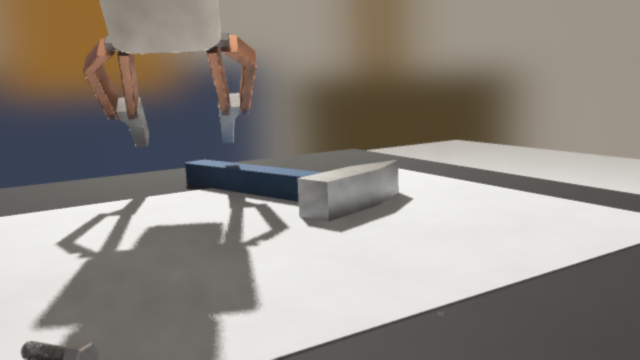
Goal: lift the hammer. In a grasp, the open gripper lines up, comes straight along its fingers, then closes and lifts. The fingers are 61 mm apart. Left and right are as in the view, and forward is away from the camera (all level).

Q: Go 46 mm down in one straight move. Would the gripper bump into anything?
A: Yes
